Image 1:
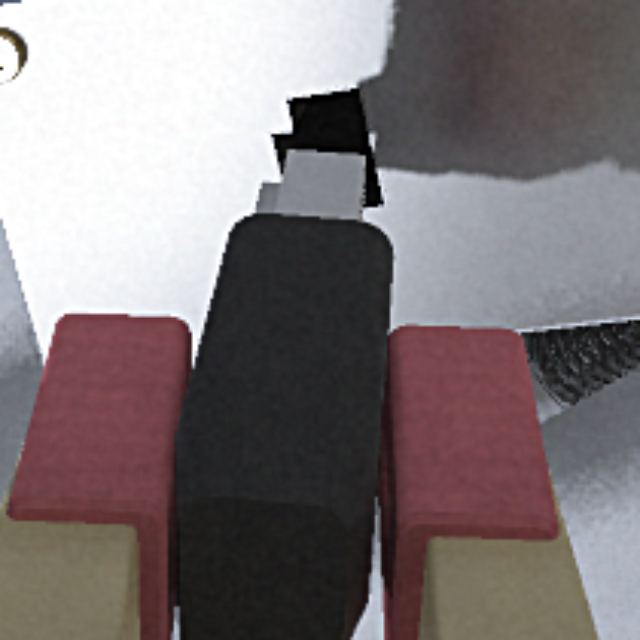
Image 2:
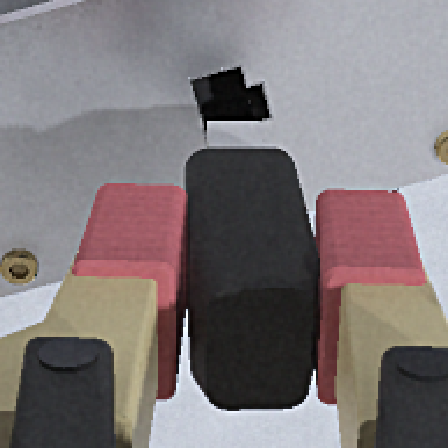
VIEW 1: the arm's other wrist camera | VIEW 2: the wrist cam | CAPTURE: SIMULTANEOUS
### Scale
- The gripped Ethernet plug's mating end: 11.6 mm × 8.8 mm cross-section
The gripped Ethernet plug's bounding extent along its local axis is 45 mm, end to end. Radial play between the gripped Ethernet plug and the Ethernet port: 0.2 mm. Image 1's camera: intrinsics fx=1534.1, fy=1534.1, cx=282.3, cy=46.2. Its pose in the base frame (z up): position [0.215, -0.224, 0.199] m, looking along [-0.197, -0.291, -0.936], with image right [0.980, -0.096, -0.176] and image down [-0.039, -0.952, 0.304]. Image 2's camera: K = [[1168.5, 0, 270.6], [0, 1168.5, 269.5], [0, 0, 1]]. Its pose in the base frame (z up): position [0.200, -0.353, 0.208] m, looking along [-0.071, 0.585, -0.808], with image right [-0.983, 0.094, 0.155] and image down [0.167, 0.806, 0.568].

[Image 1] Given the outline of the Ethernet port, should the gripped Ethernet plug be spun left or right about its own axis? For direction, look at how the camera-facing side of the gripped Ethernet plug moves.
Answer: Left

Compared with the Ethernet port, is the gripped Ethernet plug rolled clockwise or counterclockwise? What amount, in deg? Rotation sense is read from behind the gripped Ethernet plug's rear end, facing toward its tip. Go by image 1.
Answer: 15° clockwise

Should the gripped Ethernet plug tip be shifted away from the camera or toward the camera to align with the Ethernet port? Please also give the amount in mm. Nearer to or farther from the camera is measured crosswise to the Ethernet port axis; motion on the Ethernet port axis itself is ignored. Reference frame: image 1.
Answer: 1 mm away

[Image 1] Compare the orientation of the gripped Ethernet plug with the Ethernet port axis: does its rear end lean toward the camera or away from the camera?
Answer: Away

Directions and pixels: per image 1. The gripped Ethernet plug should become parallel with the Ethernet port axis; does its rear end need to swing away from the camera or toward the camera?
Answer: Toward
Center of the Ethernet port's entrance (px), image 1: (335, 152)
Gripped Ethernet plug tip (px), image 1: (324, 209)
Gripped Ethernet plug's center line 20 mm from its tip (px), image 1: (302, 345)
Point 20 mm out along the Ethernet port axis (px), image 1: (301, 241)
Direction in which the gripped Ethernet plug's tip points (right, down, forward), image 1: [0.11, -0.41, 0.90]
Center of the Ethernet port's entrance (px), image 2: (226, 111)
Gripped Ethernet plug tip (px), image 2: (231, 162)
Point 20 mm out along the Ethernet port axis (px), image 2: (246, 185)
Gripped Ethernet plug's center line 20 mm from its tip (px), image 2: (241, 232)
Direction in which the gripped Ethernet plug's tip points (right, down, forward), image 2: [-0.09, -0.48, 0.87]
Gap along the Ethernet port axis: 14 mm
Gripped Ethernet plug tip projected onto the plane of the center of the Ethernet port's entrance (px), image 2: (218, 113)
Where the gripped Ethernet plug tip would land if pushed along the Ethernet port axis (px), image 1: (346, 151)

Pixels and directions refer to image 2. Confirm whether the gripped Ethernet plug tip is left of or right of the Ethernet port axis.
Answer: Left
